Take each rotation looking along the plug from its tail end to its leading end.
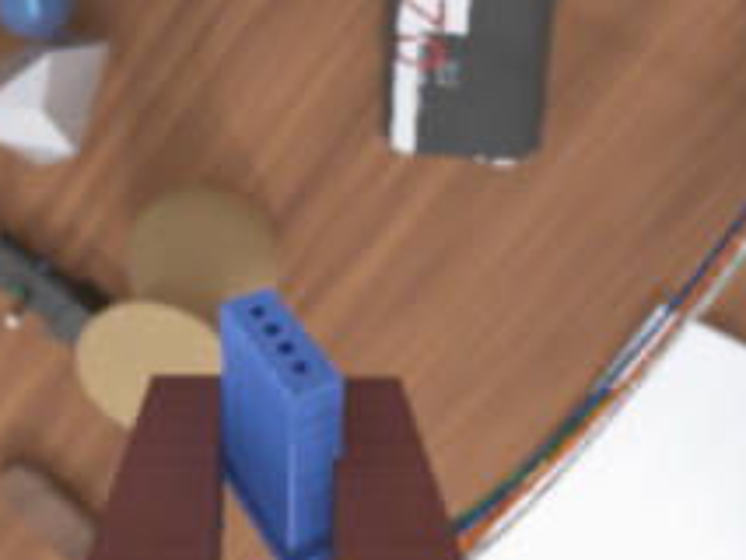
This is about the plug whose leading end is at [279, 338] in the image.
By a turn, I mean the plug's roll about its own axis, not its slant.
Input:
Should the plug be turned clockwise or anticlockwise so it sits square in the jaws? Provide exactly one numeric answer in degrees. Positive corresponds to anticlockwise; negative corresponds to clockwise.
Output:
28
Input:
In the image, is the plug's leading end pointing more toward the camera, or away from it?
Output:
Toward
